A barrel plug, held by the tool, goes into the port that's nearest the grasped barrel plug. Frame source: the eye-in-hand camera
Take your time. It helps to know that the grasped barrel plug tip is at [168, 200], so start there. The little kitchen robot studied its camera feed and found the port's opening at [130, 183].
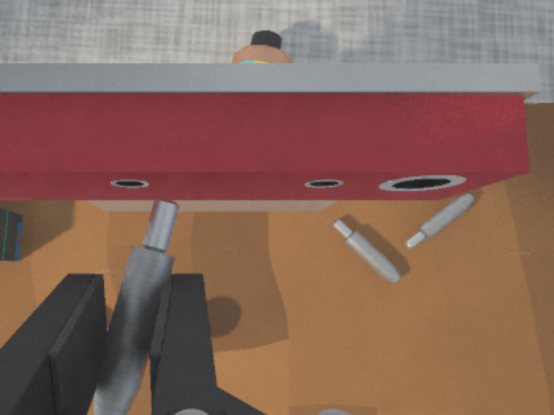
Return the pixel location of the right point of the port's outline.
[144, 184]

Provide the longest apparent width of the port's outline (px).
29 px

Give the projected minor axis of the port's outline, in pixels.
6 px

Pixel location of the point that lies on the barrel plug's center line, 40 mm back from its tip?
[115, 391]

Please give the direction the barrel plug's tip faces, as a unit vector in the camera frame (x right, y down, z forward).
[0.25, -0.96, 0.10]

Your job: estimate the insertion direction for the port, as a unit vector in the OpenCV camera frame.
[0.00, -0.99, 0.11]

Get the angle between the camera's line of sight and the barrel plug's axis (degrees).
83°

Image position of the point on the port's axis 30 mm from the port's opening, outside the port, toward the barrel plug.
[127, 324]

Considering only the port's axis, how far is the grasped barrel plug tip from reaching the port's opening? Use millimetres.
4.2 mm

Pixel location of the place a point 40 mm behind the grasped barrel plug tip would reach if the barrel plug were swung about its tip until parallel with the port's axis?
[166, 399]

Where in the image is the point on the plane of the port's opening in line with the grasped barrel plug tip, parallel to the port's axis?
[168, 180]

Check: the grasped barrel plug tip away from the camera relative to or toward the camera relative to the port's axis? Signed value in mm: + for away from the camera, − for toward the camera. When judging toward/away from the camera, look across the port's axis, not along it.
-4.2

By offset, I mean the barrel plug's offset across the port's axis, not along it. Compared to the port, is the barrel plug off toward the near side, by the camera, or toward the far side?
Toward the near side, 4.2 mm.

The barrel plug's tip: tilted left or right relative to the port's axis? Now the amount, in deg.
right, 15°
